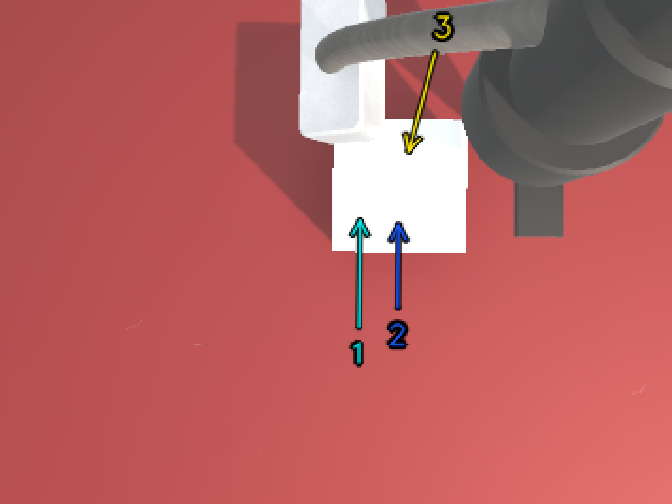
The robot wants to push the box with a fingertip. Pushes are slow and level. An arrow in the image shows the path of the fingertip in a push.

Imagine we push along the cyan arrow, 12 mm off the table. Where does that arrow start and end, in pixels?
From (358, 327) to (360, 219)

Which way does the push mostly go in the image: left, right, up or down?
up

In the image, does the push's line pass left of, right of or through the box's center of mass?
Left of it

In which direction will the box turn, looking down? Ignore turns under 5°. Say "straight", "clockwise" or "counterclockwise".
clockwise
